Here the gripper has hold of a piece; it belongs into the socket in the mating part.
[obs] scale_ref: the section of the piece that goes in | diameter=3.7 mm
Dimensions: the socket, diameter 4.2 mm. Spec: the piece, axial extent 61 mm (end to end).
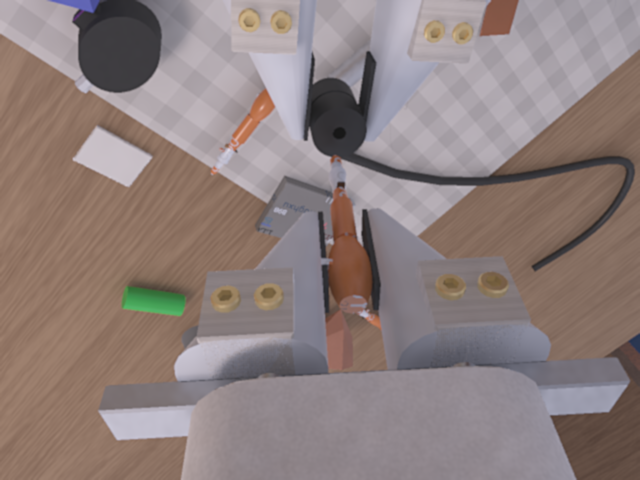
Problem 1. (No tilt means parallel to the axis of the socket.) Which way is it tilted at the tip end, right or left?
right
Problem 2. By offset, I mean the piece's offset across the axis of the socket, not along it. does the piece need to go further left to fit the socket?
no
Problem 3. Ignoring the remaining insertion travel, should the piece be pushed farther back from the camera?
No.
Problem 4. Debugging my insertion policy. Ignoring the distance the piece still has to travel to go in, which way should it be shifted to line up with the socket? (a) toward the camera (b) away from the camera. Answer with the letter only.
a
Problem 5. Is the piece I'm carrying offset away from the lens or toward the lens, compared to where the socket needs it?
It's offset away from the lens.
